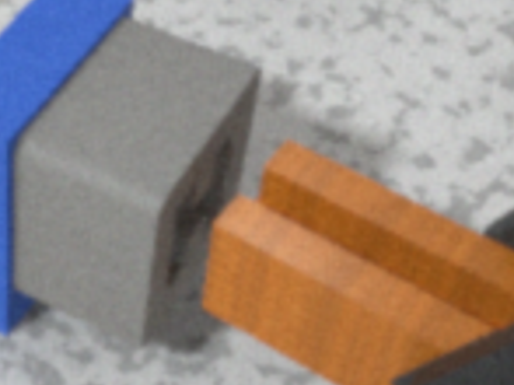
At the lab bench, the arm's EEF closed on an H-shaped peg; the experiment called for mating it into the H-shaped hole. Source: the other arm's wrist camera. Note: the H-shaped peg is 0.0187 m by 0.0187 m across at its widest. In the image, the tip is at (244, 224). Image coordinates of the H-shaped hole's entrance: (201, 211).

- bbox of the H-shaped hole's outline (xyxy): [165, 125, 237, 295]
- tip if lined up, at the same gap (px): (248, 231)
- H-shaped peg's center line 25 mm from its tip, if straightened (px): (418, 299)
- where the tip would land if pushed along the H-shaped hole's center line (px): (195, 203)
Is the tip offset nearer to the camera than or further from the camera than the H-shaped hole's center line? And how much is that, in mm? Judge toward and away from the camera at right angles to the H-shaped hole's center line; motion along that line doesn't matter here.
Hard to tell from this view: somewhere between 11 mm nearer and 1 mm nearer. I'd look again from closer, or from another side.
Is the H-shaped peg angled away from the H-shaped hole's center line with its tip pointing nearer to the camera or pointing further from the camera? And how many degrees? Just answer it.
further, 5°
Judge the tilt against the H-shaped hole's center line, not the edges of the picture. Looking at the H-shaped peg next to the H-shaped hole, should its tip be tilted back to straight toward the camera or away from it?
Its tip should be tilted back toward the camera.
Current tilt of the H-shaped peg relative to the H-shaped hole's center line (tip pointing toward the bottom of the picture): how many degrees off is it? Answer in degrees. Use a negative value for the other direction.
-5
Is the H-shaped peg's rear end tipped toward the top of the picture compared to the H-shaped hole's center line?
no
